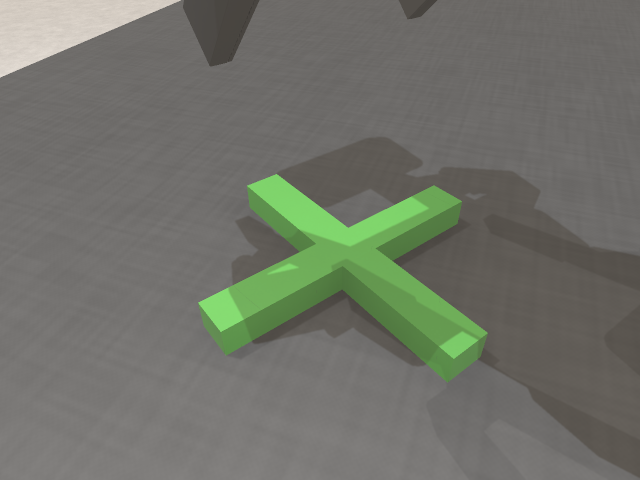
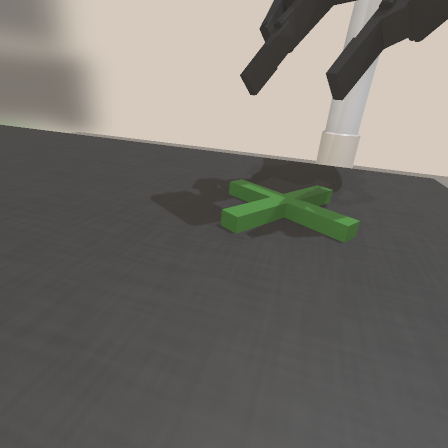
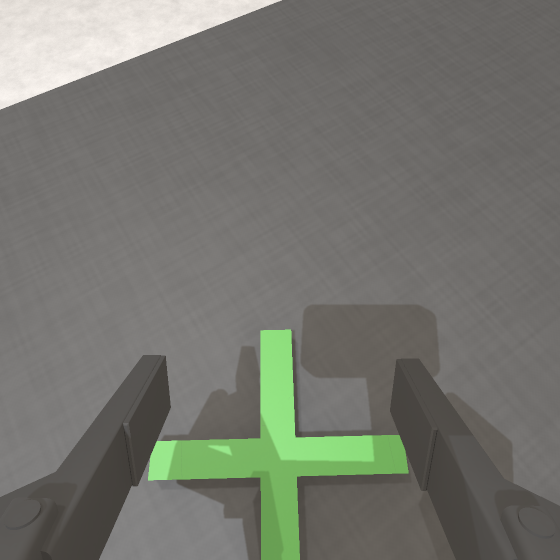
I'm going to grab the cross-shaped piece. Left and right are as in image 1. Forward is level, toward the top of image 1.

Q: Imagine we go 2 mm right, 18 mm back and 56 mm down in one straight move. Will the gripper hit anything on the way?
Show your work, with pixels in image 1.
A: Path of the gripper's tip: (315, 12) to (325, 204)
Height above the table: 88 mm to 32 mm
Nothing is in the way.
Answer: No.
